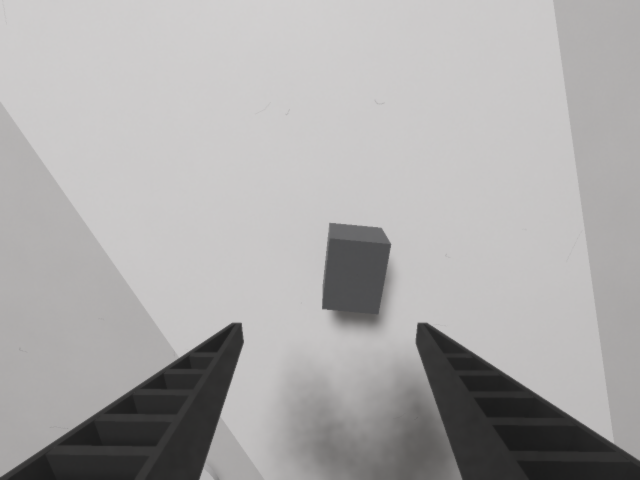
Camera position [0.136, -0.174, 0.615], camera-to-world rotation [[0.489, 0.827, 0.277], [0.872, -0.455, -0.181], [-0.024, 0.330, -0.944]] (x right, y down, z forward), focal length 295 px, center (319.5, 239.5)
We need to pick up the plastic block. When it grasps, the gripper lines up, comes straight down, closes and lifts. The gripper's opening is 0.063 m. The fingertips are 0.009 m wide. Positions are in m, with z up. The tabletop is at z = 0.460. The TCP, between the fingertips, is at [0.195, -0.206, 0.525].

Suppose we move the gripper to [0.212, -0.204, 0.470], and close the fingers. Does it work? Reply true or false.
true

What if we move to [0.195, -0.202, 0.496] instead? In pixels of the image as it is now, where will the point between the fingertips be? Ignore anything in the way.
[335, 290]

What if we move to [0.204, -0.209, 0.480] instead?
[331, 294]
